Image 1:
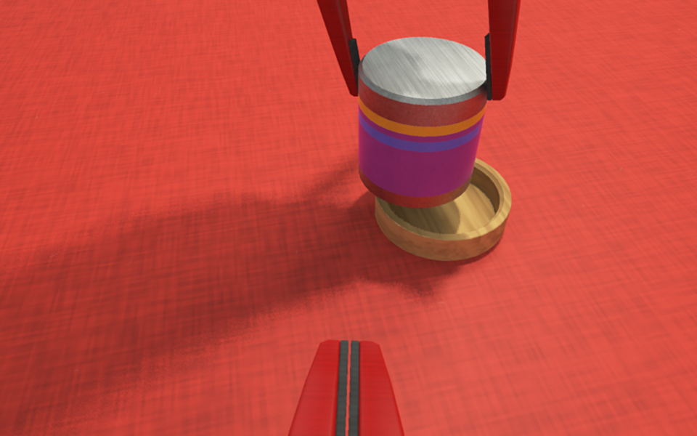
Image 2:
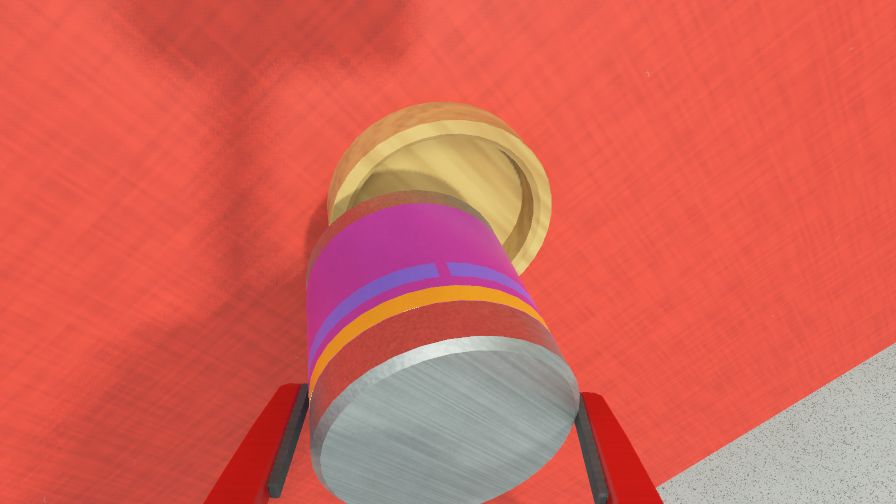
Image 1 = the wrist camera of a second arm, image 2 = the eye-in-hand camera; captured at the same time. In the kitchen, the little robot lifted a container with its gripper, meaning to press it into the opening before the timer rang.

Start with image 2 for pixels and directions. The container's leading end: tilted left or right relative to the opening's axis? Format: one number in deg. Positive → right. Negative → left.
0
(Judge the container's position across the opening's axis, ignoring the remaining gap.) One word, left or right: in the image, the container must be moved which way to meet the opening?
right
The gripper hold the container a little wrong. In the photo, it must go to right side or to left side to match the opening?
Right side
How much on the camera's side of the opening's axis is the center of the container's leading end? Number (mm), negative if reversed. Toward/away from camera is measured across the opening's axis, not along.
-2
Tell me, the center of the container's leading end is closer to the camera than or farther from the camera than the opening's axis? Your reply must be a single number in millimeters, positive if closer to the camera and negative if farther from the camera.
-2
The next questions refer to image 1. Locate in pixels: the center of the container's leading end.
[414, 171]
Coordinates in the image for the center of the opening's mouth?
[442, 190]
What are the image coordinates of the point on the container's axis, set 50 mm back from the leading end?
[422, 95]
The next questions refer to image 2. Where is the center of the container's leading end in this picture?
[406, 273]
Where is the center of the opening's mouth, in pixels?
[445, 229]
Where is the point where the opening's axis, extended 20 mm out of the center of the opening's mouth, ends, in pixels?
[459, 262]
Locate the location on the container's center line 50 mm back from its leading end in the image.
[438, 389]
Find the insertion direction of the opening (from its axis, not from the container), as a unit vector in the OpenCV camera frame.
[-0.23, -0.57, 0.79]
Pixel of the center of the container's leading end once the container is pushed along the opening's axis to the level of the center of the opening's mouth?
[399, 250]
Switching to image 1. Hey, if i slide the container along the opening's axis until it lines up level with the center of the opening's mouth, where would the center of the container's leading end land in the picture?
[412, 188]
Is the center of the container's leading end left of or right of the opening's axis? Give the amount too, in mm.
Left, 18 mm
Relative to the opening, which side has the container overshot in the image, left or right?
Left
